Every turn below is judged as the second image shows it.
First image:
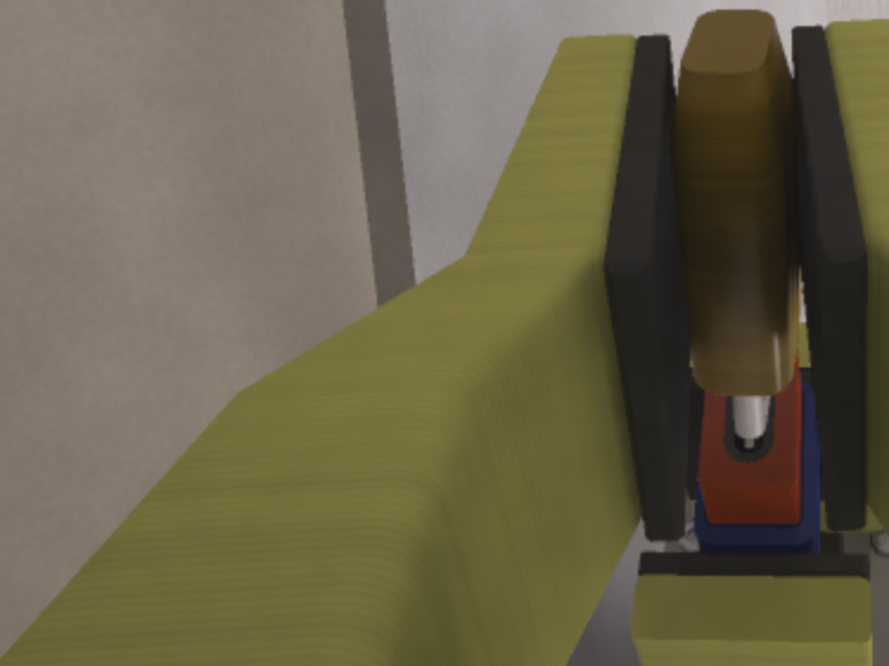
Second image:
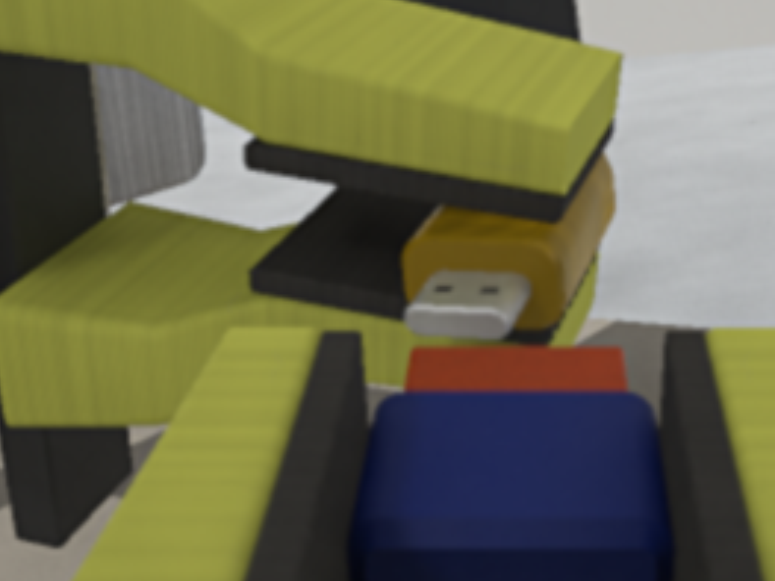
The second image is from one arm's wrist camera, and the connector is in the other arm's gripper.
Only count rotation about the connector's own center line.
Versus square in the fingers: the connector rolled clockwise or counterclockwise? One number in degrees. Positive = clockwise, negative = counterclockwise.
-9
